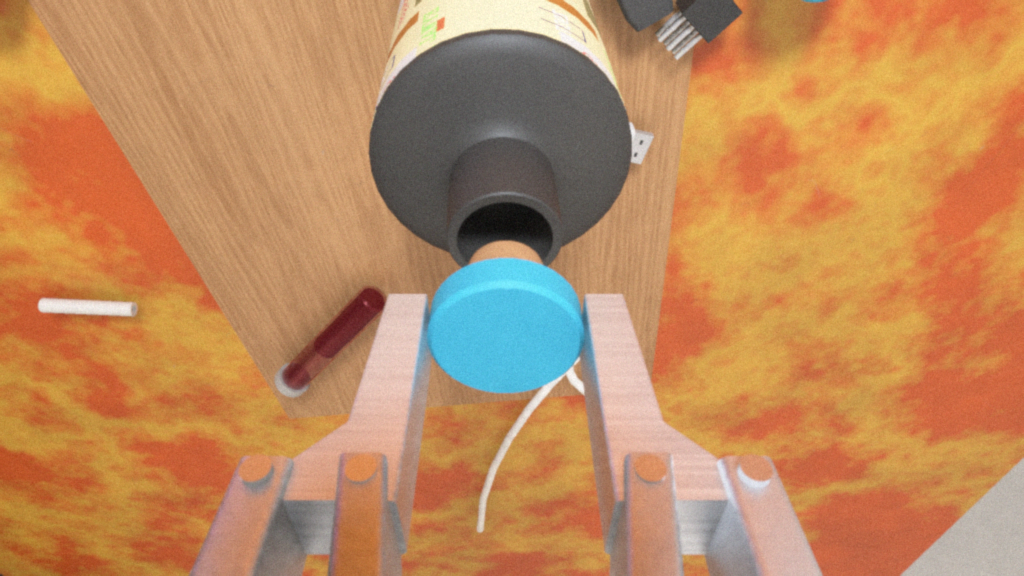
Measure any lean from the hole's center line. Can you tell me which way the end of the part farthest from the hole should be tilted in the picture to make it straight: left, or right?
Right

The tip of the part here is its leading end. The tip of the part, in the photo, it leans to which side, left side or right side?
right

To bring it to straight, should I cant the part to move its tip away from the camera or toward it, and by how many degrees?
Tip toward the camera, 5°

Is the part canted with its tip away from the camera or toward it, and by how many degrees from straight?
Tip away from the camera, 5°

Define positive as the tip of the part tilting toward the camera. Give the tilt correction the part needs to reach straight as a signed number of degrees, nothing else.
5
